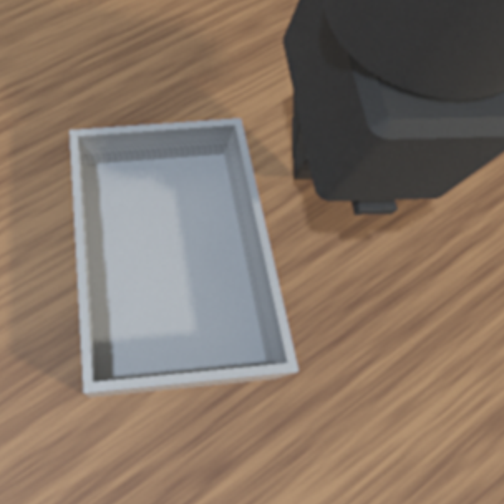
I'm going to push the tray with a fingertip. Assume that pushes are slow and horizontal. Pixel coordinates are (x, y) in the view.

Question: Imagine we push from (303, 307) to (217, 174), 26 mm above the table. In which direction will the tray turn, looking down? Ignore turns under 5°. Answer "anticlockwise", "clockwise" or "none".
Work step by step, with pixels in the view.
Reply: In the view, it goes mostly up.
The center of mass is at (168, 253). Projected to the push's height, it's at (170, 244).
The push's line passes right of the center of mass.
Pushing up, right of the center of mass, turns it counterclockwise.
Answer: anticlockwise
